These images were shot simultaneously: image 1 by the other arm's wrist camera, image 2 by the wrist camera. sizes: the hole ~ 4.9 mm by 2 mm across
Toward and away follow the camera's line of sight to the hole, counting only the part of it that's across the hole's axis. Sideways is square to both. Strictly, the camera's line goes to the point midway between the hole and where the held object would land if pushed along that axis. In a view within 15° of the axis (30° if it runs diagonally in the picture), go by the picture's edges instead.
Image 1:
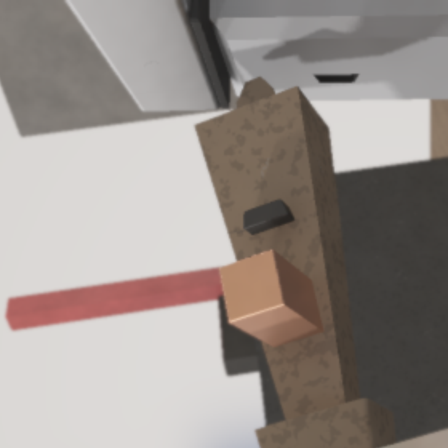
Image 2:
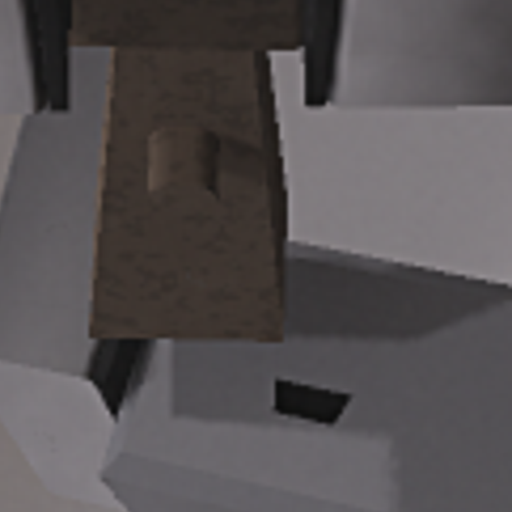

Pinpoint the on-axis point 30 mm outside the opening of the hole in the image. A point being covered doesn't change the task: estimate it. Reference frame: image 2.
x=196, y=201

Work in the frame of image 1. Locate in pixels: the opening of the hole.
x=336, y=78

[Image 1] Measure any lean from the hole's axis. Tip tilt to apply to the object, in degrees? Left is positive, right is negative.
-11°

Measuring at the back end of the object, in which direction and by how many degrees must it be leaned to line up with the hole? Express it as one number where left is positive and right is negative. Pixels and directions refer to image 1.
+11°

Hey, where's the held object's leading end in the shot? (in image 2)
x=189, y=307

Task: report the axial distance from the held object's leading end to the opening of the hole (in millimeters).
1.9 mm

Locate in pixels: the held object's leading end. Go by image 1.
x=254, y=80

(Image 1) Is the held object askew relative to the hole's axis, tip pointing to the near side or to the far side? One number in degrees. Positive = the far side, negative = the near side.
8

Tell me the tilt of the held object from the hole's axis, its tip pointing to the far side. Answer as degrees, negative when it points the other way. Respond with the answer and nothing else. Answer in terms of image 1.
8

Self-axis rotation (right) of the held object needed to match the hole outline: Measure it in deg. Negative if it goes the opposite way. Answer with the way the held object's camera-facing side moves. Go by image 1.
16

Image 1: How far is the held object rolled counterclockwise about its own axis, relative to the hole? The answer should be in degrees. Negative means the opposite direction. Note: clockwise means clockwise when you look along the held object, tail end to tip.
16

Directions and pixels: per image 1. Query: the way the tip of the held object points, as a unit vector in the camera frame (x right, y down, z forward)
[-0.22, -0.95, 0.24]

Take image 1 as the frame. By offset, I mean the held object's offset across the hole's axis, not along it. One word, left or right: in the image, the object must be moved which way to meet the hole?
right

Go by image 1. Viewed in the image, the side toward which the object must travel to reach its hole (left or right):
Right

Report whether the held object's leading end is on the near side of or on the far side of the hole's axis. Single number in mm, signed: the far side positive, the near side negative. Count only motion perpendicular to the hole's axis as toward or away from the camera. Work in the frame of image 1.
-3.0

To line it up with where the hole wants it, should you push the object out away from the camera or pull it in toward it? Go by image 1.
Push out

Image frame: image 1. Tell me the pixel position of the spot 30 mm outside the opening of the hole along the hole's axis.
x=339, y=347

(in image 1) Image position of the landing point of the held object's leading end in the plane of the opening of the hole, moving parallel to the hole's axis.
x=254, y=63

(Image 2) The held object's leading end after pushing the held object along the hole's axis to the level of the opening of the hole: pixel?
x=196, y=318

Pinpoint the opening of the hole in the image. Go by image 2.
x=308, y=402

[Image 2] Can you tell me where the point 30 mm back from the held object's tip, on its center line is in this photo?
x=186, y=46

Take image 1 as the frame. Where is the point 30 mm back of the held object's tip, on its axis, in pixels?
x=309, y=345

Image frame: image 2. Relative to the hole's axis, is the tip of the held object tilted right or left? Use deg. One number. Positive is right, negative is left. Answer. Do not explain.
-13

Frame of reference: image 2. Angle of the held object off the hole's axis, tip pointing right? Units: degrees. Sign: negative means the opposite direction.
-13
